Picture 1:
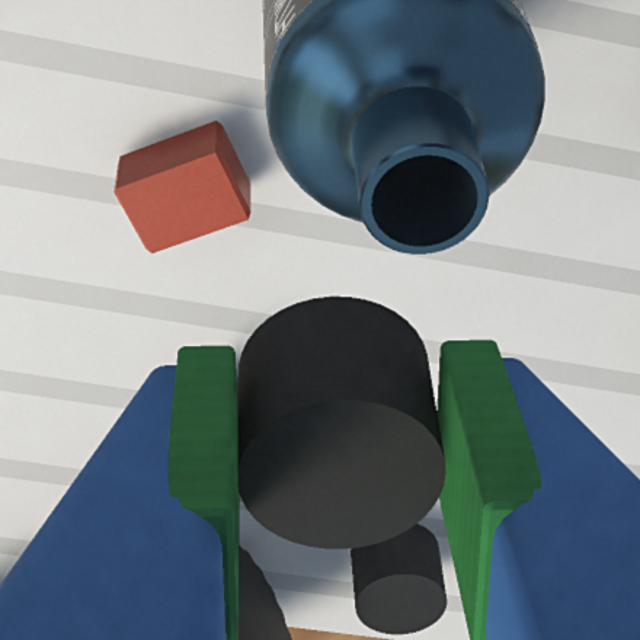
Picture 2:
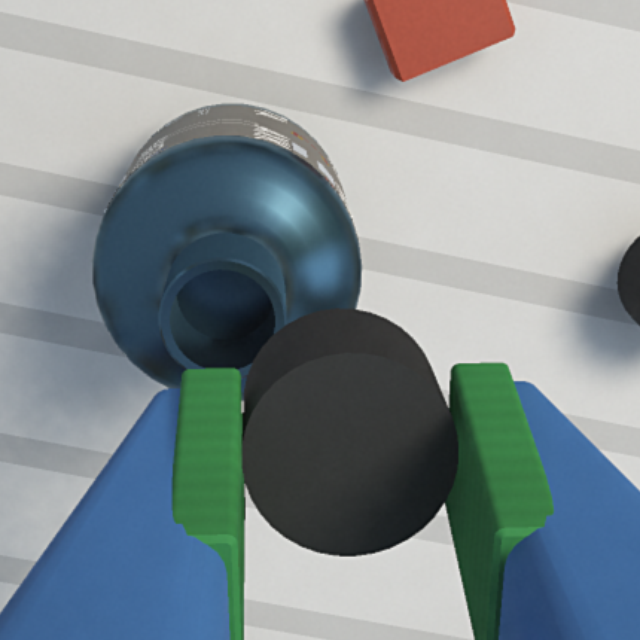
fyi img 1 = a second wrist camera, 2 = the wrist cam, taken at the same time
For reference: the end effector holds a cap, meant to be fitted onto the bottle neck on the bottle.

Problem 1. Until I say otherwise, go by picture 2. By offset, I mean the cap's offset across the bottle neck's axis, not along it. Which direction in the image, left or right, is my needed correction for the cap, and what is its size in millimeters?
Left, 13.3 mm
